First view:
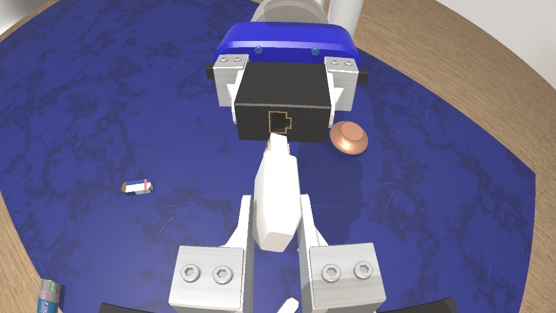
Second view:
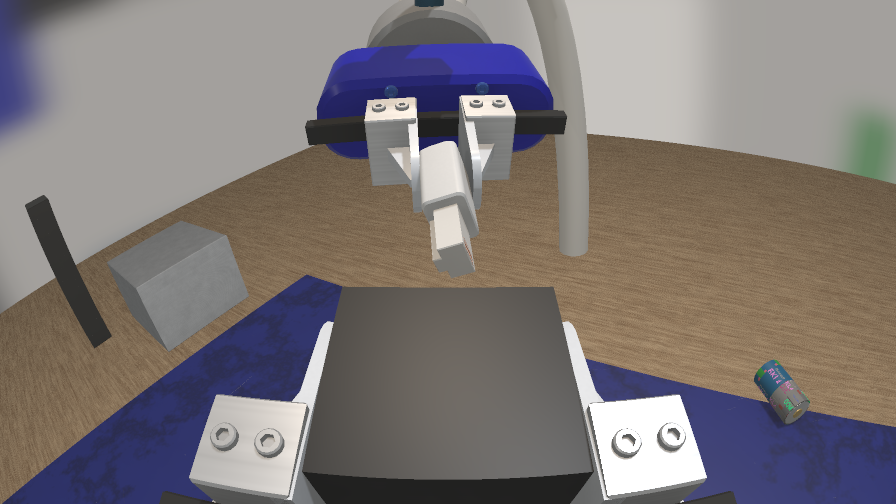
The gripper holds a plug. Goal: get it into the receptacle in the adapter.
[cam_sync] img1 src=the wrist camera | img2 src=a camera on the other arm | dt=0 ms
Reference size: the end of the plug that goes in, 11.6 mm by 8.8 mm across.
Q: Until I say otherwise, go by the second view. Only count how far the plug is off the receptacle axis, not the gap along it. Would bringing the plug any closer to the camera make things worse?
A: Yes

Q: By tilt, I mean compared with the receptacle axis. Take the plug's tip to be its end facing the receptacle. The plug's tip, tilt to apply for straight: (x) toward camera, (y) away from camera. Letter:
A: x

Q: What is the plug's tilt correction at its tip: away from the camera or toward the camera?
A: The tip needs 7° toward the camera.

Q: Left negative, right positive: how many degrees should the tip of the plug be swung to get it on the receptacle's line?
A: -5°

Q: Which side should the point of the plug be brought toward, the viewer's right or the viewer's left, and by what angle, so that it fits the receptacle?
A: The viewer's left, 5°
